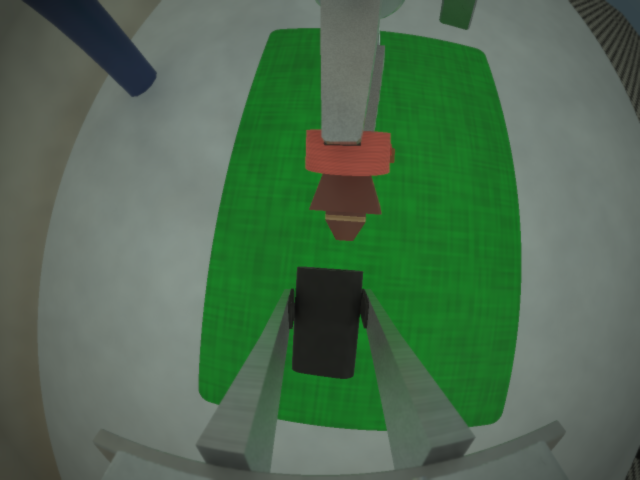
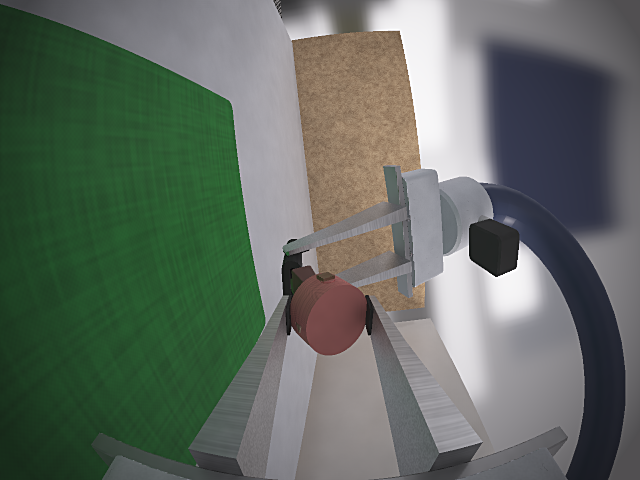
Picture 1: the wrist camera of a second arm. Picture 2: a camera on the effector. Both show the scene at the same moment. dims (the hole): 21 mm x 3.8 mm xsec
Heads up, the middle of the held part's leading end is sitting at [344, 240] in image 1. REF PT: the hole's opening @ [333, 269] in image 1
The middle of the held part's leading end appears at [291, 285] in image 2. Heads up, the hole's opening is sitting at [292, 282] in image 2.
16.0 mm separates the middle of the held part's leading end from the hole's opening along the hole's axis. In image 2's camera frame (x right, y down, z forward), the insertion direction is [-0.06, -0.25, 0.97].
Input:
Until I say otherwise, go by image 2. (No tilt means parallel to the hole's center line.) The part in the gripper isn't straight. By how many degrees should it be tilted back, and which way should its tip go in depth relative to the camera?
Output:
6°, tip toward the camera
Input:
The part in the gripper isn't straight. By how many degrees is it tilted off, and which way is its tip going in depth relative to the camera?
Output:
6°, tip away from the camera
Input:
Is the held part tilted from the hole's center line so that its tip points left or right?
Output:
left
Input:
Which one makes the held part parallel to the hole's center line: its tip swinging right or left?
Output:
right
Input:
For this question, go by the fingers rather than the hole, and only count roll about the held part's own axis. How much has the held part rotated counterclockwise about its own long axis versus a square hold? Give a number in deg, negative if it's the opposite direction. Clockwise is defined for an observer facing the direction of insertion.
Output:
4
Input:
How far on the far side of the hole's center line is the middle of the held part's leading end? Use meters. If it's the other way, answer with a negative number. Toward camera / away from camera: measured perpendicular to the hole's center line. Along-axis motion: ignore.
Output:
-0.0050
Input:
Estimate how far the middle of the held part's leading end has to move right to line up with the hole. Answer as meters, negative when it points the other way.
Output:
0.0005
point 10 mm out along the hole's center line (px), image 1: [334, 250]
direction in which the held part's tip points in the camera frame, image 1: [-0.01, 0.92, 0.39]
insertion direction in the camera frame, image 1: [-0.06, 1.00, -0.06]
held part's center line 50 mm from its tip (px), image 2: [332, 316]
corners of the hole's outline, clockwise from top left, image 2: [289, 268], [294, 268], [296, 294], [290, 294]
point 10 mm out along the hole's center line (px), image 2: [292, 288]
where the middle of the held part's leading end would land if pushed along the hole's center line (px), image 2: [292, 275]
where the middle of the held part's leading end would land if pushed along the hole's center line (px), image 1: [342, 270]
